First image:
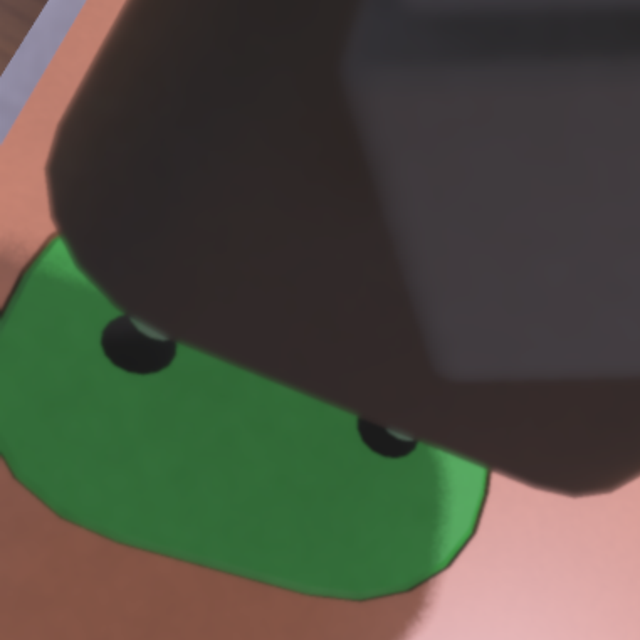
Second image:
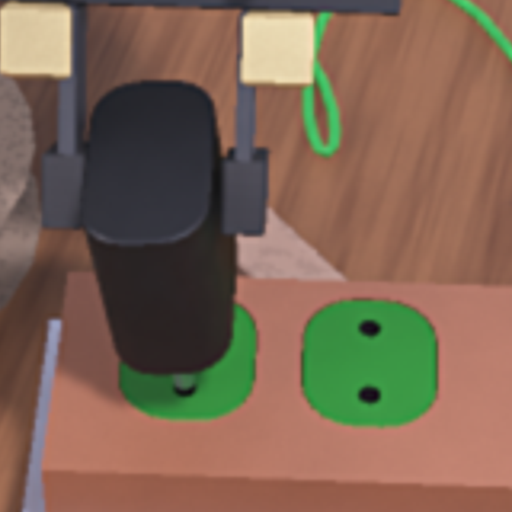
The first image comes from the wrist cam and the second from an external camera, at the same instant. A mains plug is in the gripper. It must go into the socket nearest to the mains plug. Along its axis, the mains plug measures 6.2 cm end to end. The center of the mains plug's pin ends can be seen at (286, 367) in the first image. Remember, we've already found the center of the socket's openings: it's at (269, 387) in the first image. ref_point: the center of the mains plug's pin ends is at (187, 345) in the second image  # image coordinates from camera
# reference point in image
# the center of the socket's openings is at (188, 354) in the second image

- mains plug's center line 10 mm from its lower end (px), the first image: (348, 307)
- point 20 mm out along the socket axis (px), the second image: (186, 292)
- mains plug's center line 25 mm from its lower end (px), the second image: (173, 275)
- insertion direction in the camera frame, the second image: [-0.01, 0.68, 0.74]
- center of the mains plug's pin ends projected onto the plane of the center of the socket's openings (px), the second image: (188, 355)
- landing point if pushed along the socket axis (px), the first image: (271, 388)
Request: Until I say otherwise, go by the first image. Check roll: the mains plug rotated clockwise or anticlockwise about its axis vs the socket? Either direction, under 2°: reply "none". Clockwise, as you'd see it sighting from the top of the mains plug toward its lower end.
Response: none
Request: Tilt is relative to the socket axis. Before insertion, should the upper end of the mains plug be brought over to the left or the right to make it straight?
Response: left
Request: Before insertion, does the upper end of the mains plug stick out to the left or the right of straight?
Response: right
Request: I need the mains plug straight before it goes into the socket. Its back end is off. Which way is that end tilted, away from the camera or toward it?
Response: Toward the camera.
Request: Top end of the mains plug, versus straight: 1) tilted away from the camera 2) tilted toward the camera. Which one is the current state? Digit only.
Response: 2
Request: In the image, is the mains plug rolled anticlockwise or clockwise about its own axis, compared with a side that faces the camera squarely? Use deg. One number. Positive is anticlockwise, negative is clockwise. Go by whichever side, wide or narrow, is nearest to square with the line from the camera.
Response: 24
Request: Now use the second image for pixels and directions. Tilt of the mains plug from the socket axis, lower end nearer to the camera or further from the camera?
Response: further
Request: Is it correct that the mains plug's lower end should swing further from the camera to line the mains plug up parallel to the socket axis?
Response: no
